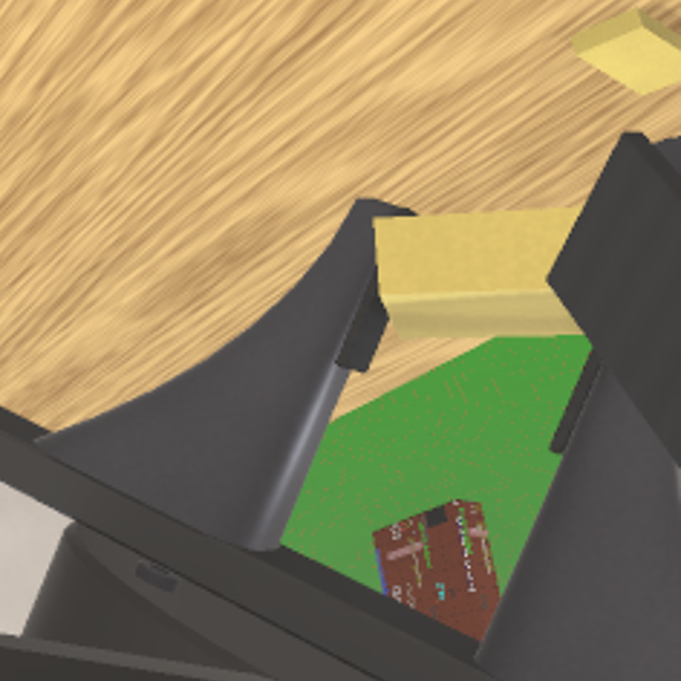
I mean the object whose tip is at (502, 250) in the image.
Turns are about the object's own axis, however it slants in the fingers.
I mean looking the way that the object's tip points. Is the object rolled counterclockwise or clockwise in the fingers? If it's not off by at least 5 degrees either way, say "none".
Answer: Clockwise
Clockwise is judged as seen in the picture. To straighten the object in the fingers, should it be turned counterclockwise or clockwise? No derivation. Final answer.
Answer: Clockwise
